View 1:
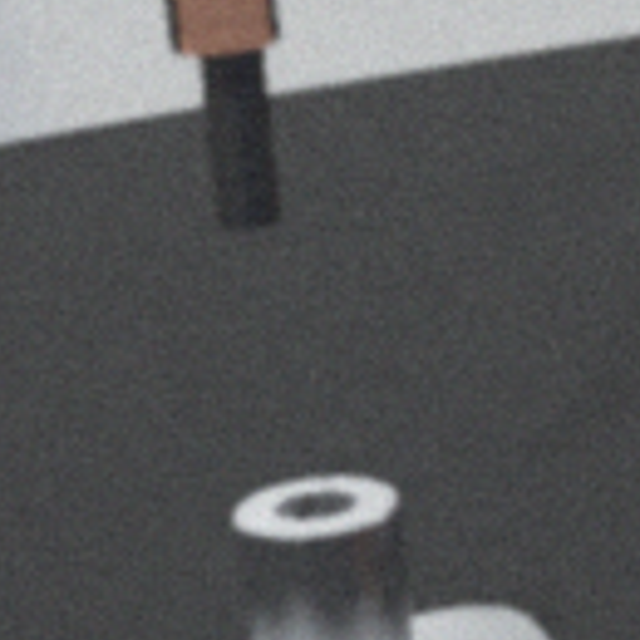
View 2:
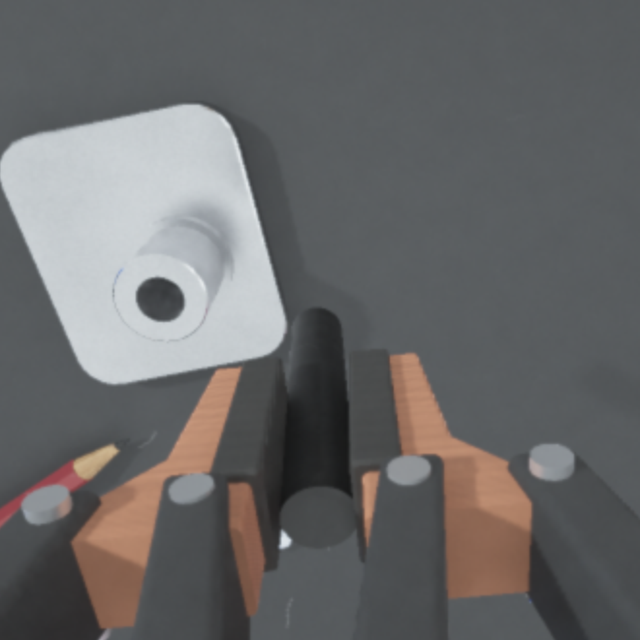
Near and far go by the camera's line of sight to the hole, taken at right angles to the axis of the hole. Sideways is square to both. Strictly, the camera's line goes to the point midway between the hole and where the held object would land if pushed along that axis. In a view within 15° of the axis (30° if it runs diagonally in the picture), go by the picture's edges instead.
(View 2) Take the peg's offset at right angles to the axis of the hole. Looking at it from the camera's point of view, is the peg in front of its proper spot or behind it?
front
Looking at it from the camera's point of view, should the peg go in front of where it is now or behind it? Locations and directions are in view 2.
behind
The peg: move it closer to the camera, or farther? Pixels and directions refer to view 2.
Farther
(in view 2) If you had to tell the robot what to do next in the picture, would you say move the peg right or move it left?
I'd say move it left.
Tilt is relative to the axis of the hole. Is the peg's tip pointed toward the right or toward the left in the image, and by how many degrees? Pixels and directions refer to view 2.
Toward the left, 2.6°
